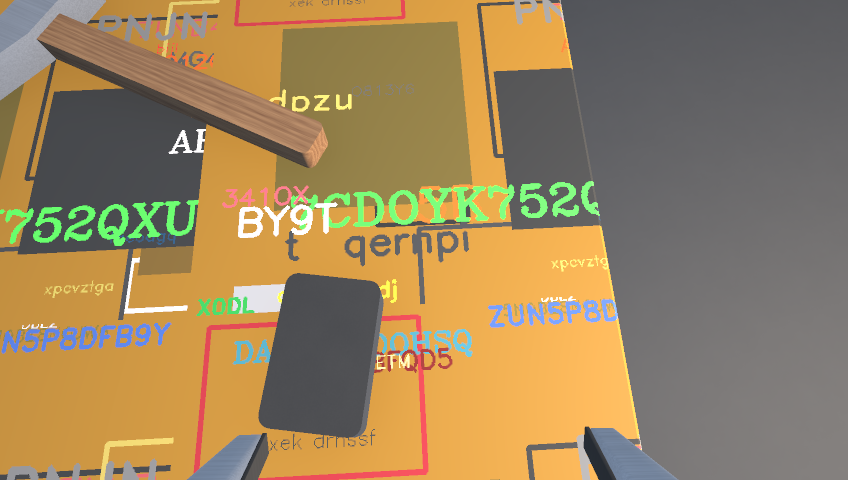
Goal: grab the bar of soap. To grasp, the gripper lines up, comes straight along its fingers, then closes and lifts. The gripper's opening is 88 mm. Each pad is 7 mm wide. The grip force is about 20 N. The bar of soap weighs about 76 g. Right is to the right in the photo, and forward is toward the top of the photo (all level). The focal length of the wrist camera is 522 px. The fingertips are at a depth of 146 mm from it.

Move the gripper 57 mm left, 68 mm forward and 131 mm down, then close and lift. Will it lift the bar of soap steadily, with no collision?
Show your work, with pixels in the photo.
Open fingertips: (244, 307) and (401, 304)
Their height above the table: 8 mm
Way in: clear.
The fingers overlap it by 21 mm from their tips.
Width at the pads: 52 mm
Once gripped, the pads press on it head-on.
Weight: about 76 g
Center of mass: (325, 354)
The pads can hold that.
Answer: Yes
